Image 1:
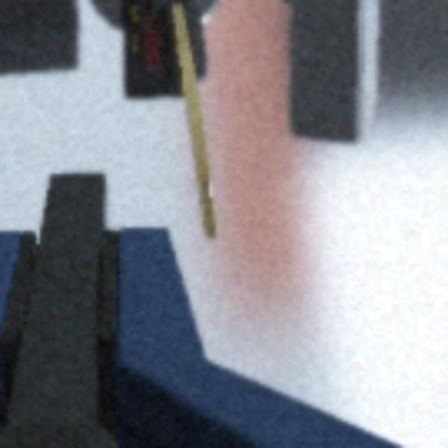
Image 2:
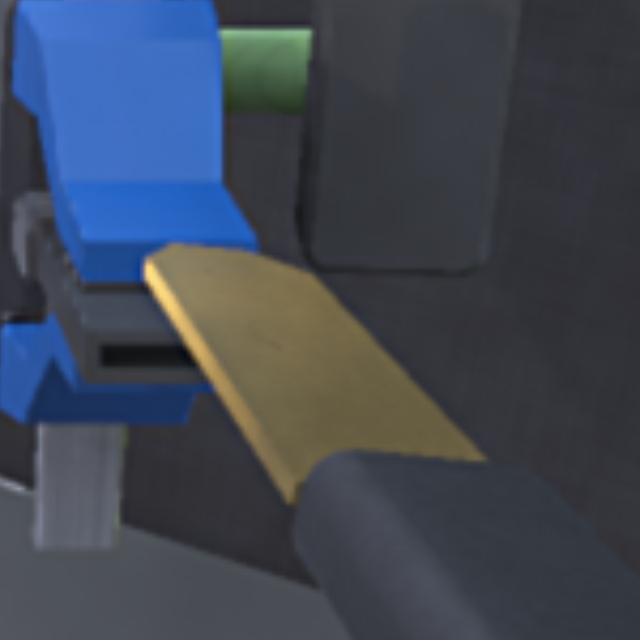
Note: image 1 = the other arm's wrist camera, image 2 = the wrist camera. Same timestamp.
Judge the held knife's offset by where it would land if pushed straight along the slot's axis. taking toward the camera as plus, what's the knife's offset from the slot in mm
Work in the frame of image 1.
-0.6 mm
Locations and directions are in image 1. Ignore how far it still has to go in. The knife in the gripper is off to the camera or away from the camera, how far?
Away from the camera, 0.6 mm.
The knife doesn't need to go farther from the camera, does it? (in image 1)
No, it doesn't.
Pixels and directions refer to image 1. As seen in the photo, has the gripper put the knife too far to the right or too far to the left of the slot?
It has put it too far to the right.
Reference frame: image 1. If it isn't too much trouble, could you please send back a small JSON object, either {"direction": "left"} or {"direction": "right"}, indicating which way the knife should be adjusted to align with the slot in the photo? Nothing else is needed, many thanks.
{"direction": "left"}
